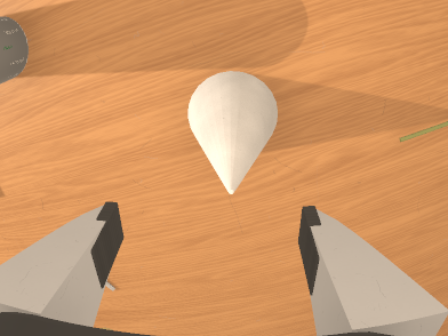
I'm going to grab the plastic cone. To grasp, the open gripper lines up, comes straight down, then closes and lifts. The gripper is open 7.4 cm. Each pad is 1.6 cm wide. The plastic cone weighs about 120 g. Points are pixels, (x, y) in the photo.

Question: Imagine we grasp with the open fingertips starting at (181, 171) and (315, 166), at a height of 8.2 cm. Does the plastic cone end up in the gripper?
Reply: Yes.
